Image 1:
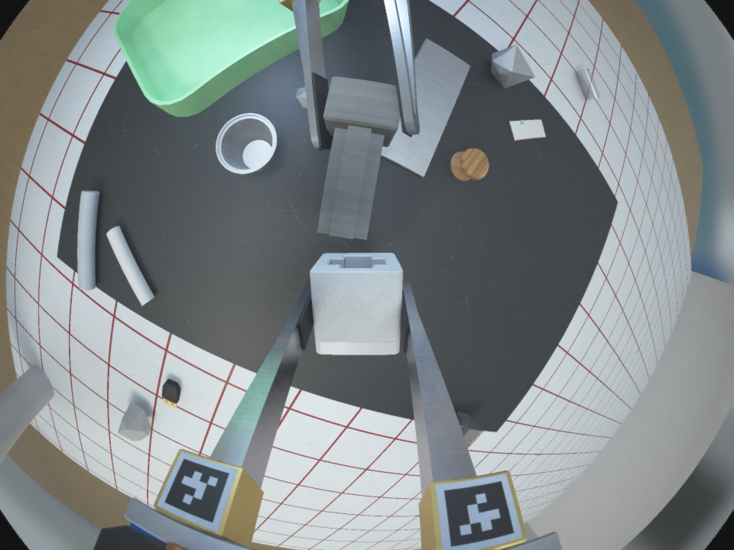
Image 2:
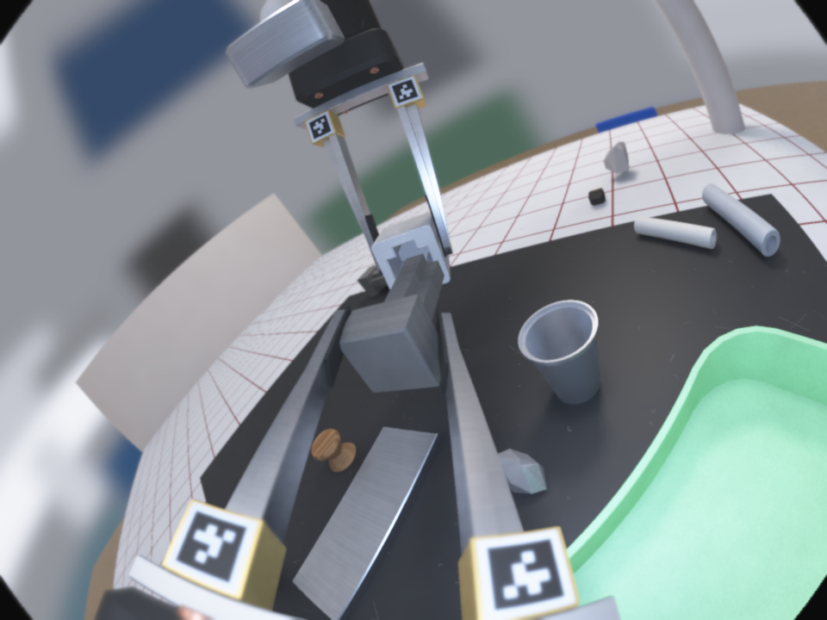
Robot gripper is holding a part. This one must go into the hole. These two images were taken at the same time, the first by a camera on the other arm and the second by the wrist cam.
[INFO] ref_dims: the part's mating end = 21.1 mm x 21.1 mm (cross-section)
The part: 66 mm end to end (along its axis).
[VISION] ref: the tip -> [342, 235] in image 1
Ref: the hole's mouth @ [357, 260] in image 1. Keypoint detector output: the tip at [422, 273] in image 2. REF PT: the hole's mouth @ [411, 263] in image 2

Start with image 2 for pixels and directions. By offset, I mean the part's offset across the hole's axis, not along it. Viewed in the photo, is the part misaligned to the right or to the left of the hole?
Right

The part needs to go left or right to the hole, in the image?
Left

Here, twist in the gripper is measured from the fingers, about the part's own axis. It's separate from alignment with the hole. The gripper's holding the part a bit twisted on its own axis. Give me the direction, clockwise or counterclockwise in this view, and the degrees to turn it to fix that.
Clockwise, 26°

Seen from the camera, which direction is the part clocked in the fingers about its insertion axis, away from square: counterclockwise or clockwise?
counterclockwise

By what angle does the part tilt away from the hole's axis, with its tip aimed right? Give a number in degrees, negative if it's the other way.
6

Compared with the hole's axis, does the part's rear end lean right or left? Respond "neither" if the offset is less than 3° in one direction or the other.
Left

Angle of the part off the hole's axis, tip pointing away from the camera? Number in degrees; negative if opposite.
-8

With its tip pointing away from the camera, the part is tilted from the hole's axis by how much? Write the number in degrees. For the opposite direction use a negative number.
-8

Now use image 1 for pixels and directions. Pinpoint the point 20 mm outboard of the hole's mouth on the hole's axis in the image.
[356, 214]

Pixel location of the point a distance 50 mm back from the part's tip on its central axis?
[361, 125]

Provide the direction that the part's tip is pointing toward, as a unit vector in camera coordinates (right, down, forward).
[-0.16, 0.96, 0.21]

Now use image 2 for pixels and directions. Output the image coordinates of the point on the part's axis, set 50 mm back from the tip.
[397, 336]

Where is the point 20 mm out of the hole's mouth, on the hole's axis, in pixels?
[407, 278]

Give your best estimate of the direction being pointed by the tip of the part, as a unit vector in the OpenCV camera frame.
[0.22, -0.60, 0.77]

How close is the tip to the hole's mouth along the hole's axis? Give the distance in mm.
10.8 mm

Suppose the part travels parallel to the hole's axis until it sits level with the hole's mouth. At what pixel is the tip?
[423, 265]

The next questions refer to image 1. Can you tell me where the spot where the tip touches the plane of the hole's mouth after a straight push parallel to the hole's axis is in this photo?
[342, 259]

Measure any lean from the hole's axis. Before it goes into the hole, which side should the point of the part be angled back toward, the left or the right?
It should be angled back toward the right.
